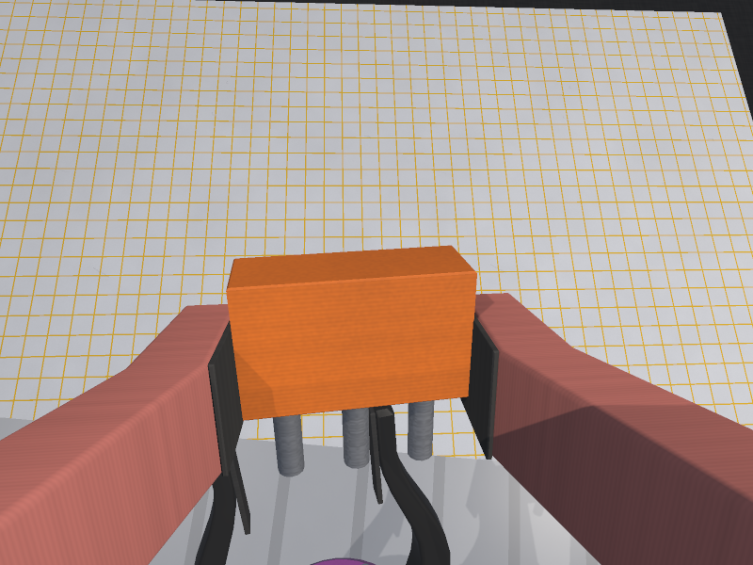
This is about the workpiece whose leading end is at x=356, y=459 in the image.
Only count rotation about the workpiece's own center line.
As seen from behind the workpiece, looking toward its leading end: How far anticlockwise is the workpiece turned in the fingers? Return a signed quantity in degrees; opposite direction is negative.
5
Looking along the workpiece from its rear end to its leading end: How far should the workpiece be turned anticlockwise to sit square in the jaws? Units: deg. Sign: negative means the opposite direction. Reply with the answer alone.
-5
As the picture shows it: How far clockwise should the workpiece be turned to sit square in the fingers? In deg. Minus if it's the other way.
5
